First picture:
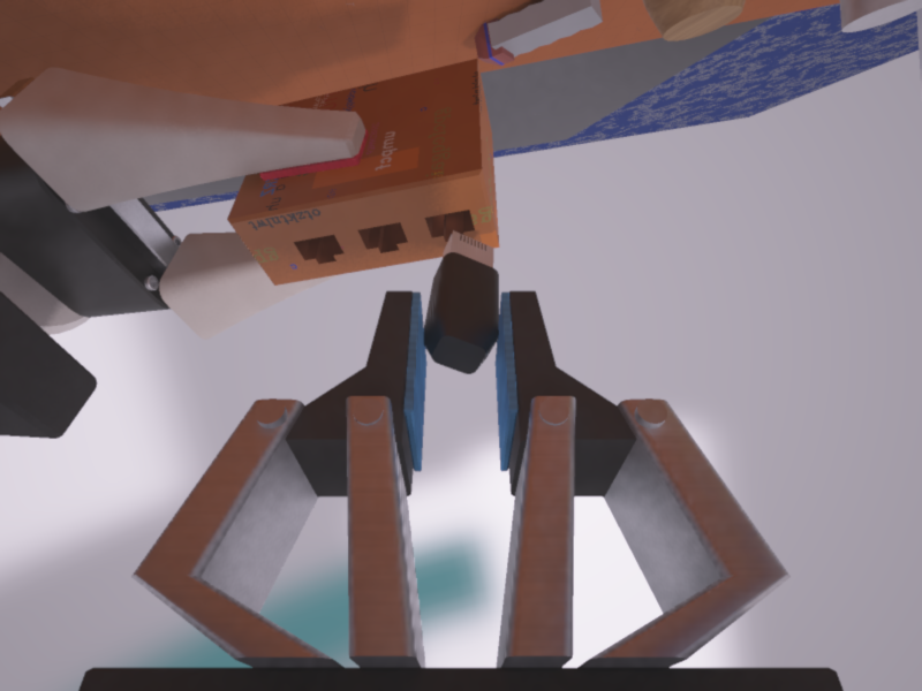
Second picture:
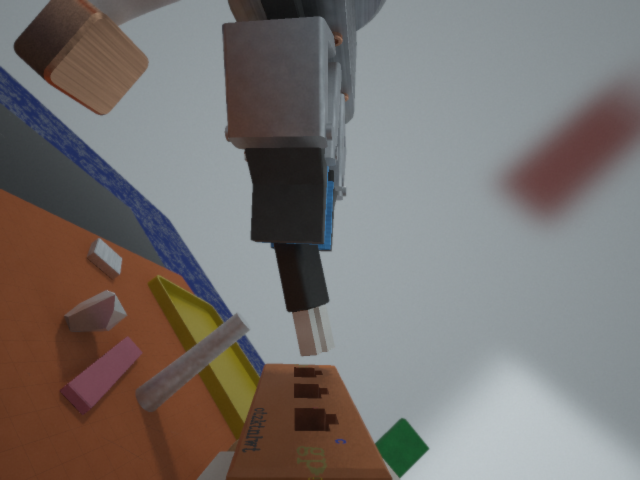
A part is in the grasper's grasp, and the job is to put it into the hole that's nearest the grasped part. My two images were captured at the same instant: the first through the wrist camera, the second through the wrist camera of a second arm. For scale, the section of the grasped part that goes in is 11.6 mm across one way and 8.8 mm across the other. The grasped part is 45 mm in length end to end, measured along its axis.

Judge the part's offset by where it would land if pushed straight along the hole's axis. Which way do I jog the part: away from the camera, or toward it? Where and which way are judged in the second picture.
toward

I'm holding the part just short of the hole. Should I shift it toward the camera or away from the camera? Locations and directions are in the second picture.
I should shift it toward the camera.

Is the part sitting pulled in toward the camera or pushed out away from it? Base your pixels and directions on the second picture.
Pushed out away from the camera, 4.3 mm.

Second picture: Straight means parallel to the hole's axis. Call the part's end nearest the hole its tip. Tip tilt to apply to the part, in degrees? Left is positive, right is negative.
+15°

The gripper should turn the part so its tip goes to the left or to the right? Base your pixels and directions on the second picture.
So the tip goes to the left.

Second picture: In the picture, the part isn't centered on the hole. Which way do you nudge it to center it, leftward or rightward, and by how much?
Leftward, 4.0 mm
